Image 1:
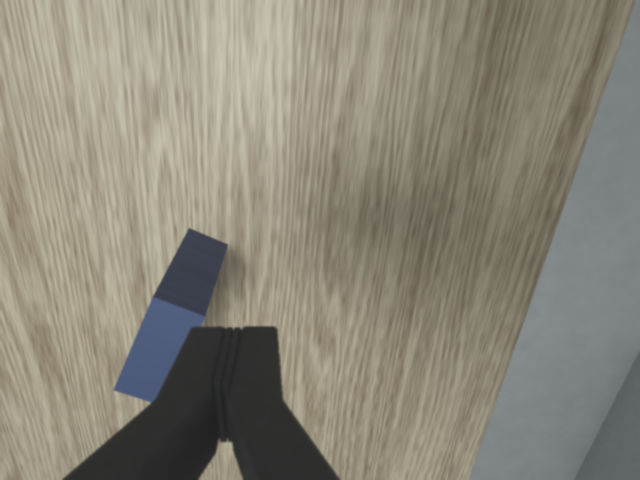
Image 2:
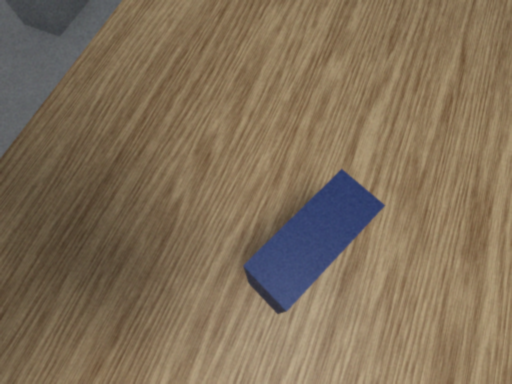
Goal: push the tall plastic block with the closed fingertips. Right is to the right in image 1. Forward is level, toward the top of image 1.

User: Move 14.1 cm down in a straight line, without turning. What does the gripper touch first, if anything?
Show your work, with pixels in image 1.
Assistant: Path of the gripper's tip: (236, 354) to (272, 167)
Height above the table: 16.0 cm to 1.9 cm
Nothing is in the way.
Answer: Nothing
